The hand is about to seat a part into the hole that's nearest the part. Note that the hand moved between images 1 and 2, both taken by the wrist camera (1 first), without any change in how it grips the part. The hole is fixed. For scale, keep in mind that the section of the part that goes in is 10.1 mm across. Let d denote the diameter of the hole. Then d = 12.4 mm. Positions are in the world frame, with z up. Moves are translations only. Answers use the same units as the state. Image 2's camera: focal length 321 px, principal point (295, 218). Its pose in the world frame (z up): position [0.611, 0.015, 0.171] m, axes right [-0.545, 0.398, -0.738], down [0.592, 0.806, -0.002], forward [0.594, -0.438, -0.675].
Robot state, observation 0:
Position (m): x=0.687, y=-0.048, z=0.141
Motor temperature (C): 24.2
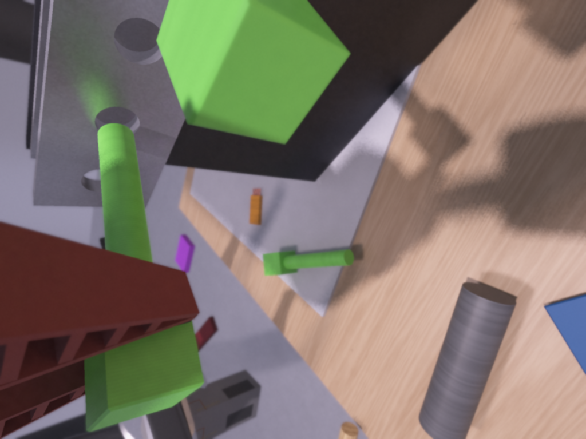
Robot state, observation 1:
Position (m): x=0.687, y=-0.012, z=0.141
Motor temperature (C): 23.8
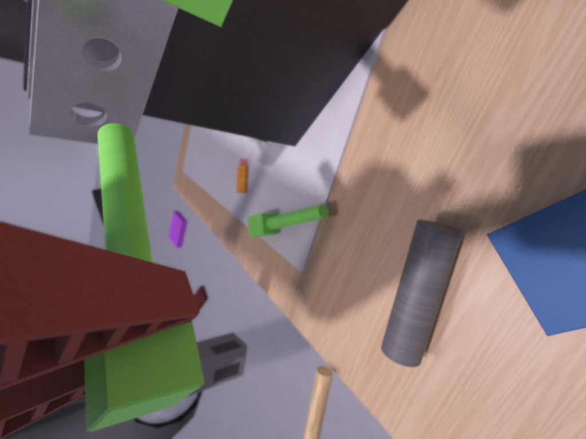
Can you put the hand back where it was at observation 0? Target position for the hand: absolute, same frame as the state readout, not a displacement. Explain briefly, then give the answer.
Now at x=0.687, y=-0.012, z=0.141
Move by x=0.000, y=-0.036, z=0.000
x: 0.687 + 0.000 = 0.687
y: -0.012 - 0.036 = -0.048
z: 0.141 + 0.000 = 0.141
=> x=0.687, y=-0.048, z=0.141

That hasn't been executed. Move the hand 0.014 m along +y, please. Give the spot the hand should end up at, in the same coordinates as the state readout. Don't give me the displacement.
x=0.687, y=0.002, z=0.141
